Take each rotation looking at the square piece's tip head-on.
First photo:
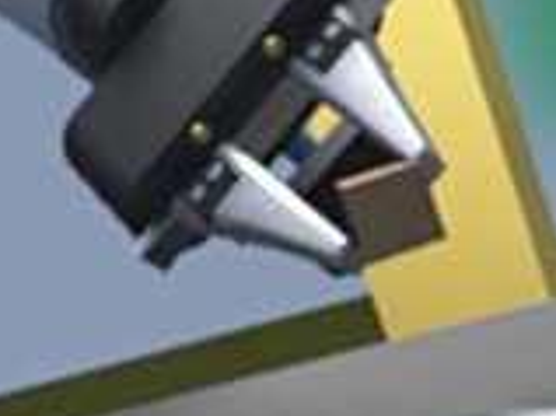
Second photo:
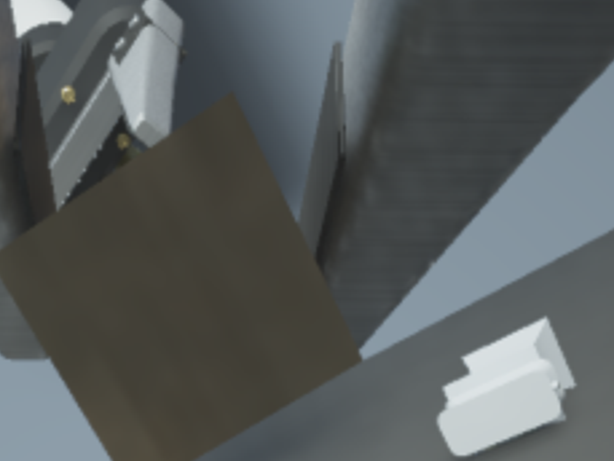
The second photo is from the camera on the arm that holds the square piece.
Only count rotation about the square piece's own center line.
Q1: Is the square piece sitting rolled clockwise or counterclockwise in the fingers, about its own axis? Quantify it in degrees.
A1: Clockwise, 32°

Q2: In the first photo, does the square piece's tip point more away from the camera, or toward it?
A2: Toward
